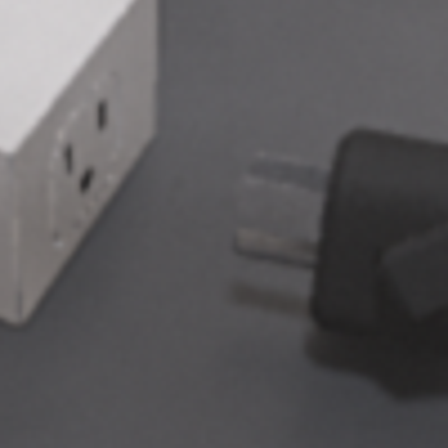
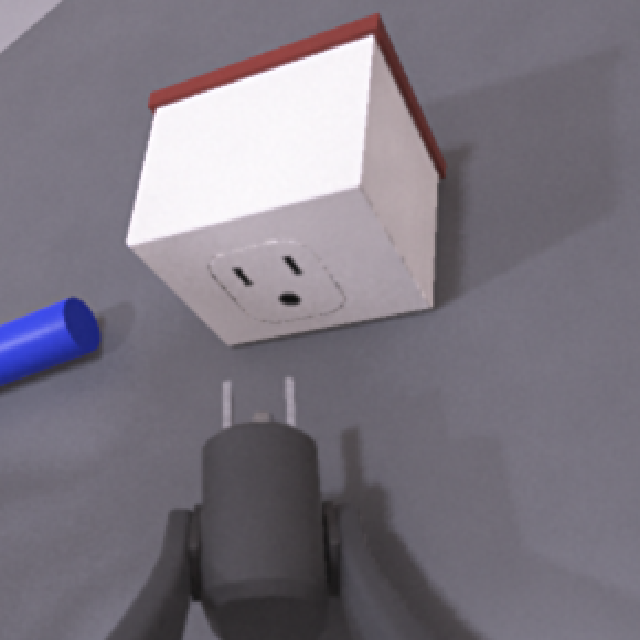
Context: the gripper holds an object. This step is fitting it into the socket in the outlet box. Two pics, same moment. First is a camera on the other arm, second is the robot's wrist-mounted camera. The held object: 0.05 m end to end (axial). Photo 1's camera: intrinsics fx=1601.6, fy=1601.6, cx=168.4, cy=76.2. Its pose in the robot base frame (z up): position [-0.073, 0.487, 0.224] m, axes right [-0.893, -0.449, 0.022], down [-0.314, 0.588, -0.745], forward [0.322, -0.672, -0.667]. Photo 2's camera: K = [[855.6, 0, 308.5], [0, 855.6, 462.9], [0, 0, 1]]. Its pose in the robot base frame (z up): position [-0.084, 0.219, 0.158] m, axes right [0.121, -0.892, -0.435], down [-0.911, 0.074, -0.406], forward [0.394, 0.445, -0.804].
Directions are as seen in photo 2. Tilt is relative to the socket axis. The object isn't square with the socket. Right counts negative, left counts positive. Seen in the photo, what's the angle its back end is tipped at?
-8°
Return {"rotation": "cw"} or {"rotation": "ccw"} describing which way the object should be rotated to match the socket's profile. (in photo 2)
{"rotation": "ccw"}
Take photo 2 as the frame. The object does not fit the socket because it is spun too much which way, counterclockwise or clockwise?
clockwise
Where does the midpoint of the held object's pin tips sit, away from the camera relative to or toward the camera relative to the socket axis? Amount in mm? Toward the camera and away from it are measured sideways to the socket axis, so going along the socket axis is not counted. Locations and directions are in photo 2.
Toward, 0.6 mm
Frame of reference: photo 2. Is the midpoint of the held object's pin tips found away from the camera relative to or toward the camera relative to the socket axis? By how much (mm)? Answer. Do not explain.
Toward, 0.6 mm
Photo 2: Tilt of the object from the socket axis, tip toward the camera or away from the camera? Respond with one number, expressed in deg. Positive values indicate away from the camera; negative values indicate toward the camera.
6
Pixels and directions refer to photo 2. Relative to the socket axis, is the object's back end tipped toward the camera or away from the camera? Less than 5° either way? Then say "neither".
Toward
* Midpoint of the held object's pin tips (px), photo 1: [240, 209]
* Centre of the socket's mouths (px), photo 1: [85, 157]
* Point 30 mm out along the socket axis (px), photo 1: [239, 211]
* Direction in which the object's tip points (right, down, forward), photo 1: [-0.96, -0.18, 0.19]
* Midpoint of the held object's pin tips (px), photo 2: [260, 400]
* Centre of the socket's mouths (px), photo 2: [278, 284]
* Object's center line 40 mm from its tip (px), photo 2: [265, 577]
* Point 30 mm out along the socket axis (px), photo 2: [262, 401]
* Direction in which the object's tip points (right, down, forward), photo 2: [-0.05, -0.87, 0.49]
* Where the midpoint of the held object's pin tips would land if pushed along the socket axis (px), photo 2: [276, 282]
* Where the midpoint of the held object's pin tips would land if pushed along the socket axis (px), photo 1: [85, 154]
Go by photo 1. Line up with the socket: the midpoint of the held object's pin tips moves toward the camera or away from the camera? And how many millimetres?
Away, 0.5 mm
